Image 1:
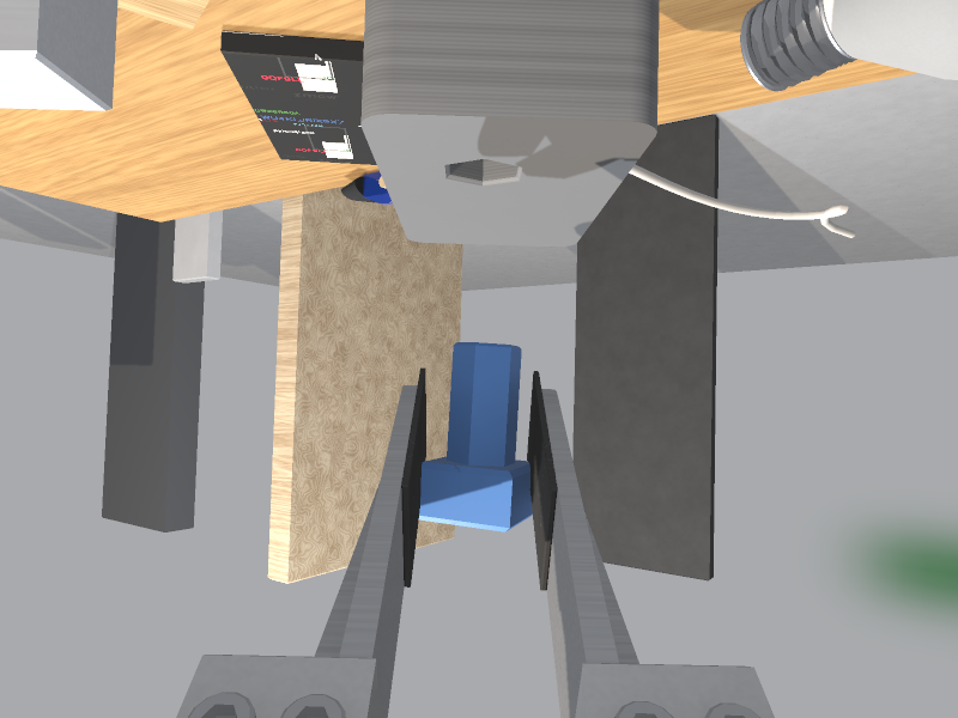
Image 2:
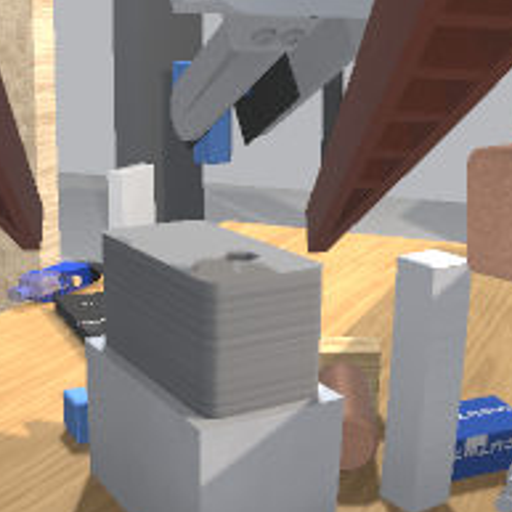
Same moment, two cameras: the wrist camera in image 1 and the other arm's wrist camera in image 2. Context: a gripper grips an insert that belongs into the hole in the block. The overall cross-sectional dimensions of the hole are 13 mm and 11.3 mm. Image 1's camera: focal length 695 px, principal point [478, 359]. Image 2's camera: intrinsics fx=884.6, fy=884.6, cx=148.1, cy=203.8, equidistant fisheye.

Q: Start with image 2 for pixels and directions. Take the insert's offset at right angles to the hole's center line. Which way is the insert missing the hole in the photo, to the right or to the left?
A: It's missing it to the left.
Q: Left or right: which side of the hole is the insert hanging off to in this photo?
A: left
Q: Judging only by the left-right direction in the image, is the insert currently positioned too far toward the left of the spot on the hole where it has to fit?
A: Yes
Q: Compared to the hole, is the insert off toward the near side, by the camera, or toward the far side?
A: Toward the far side, 10.2 mm.
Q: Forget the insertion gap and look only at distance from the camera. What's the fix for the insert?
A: Move it toward the camera.
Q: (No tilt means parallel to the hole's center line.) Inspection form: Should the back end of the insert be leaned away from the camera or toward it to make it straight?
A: The back end should be leaned 2° toward the camera.
